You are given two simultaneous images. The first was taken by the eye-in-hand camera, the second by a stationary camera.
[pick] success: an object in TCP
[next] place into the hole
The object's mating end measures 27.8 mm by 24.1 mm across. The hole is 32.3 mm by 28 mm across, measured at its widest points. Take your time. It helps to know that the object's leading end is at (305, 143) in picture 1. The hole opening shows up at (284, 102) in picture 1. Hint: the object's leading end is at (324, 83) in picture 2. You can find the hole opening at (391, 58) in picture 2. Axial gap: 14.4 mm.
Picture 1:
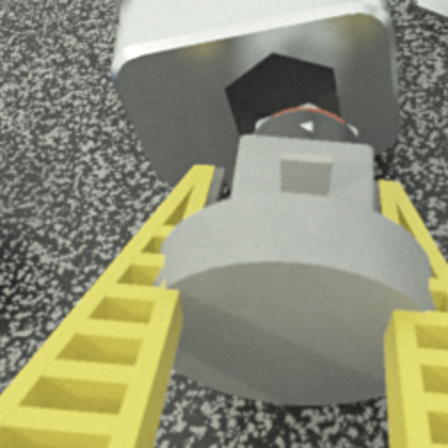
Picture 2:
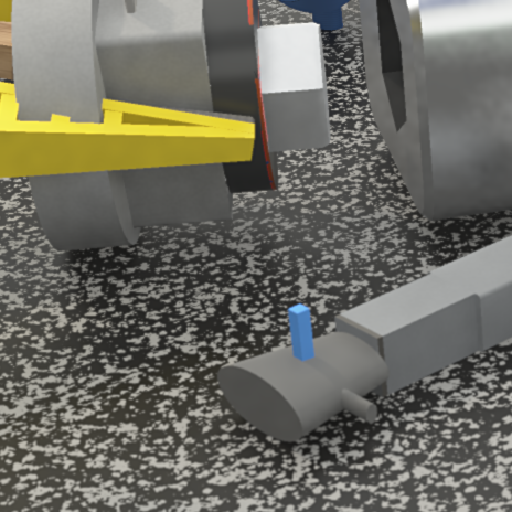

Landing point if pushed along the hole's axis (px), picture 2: (395, 74)
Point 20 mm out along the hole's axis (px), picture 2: (293, 71)
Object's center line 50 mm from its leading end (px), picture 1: (291, 321)
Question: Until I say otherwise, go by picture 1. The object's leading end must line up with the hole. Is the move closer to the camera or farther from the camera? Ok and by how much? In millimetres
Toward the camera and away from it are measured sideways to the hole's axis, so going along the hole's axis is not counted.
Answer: Closer, 1.6 mm
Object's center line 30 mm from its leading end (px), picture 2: (173, 96)
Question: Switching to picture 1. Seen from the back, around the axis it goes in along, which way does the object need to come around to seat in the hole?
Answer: Counterclockwise
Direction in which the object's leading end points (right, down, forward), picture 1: [0.08, -0.78, 0.62]
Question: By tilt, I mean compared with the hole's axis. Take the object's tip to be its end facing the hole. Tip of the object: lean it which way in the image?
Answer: Left
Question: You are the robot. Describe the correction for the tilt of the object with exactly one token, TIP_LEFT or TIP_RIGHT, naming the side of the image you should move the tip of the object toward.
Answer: TIP_LEFT
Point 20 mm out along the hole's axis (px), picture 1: (289, 156)
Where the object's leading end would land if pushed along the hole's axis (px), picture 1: (300, 105)
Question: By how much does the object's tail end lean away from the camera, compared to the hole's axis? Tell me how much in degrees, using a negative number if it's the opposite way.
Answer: +1.2
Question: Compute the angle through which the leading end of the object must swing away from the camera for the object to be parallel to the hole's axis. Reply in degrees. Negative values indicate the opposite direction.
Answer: +1.2
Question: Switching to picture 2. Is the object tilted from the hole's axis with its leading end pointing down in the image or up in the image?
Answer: Down
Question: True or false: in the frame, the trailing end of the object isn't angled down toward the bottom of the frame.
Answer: True
